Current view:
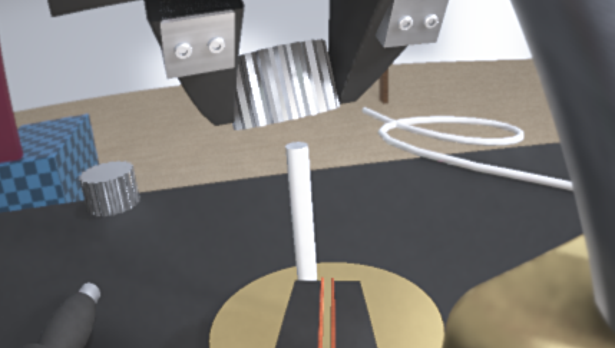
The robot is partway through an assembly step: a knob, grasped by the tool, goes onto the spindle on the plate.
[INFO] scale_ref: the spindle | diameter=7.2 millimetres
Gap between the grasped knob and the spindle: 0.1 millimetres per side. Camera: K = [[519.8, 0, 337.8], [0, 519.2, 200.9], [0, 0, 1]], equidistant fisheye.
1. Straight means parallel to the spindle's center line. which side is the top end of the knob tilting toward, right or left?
left

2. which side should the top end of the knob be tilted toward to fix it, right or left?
right

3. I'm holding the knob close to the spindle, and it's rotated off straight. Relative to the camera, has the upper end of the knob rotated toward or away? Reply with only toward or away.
away

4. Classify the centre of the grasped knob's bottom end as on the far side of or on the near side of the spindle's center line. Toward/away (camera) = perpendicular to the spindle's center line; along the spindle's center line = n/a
far side

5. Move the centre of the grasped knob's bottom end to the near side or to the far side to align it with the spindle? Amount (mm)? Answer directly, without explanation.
7 mm to the near side

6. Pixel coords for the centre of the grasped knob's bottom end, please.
[286, 117]

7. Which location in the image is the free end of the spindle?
[296, 145]

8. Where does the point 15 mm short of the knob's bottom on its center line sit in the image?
[276, 73]

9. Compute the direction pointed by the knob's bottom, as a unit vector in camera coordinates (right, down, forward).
[0.21, 0.95, 0.22]

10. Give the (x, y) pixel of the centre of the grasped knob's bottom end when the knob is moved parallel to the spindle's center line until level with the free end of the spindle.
[288, 139]
